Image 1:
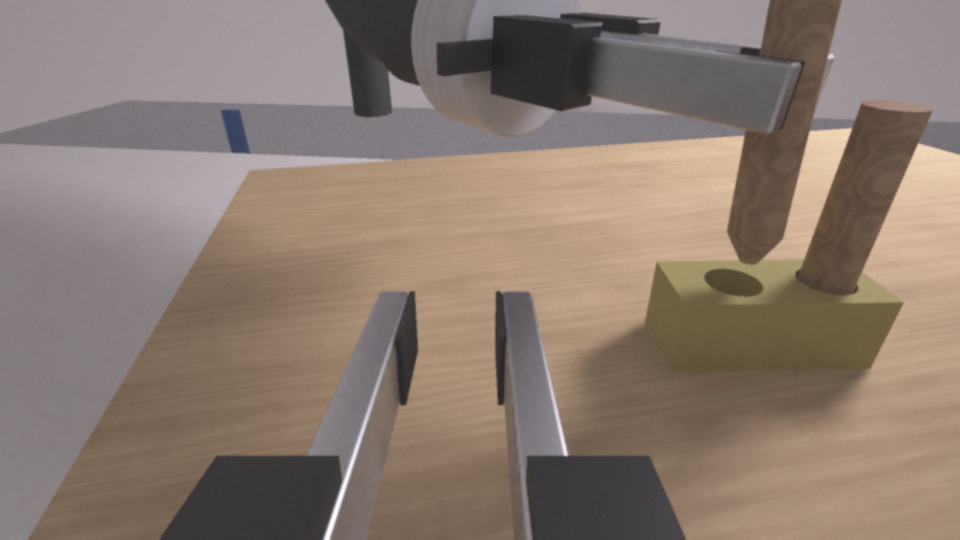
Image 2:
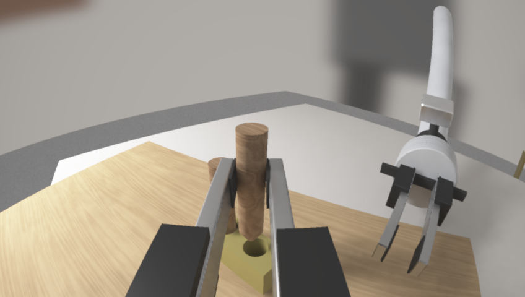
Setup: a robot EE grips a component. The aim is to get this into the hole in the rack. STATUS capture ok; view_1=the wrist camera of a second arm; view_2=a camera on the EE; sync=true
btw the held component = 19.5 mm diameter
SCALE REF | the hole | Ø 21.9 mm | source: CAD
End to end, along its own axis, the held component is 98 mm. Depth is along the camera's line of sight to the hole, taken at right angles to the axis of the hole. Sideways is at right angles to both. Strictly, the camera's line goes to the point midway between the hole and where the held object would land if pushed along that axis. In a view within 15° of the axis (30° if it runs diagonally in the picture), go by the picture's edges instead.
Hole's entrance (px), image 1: (733, 282)
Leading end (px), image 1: (748, 260)
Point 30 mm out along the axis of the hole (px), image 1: (753, 213)
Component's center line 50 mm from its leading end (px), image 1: (776, 133)
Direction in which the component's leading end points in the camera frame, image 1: [0.06, 0.88, 0.47]
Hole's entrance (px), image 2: (255, 247)
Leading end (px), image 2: (251, 238)
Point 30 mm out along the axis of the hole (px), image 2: (255, 222)
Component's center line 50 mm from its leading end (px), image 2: (251, 192)
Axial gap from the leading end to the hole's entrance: 9 mm
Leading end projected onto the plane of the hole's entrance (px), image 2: (251, 245)
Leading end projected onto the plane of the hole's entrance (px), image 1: (742, 280)
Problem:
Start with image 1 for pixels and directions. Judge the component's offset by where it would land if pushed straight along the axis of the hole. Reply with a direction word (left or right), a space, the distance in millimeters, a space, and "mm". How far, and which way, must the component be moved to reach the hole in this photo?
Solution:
left 3 mm
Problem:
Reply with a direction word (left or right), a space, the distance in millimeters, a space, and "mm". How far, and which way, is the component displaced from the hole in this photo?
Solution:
right 3 mm
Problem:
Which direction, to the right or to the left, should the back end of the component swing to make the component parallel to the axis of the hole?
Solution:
Right
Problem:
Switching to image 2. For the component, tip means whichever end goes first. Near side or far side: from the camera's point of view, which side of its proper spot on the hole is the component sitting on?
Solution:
Far side
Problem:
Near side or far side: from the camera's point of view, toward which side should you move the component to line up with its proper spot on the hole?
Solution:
Near side
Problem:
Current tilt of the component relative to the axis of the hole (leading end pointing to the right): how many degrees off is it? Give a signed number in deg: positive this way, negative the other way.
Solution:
-1
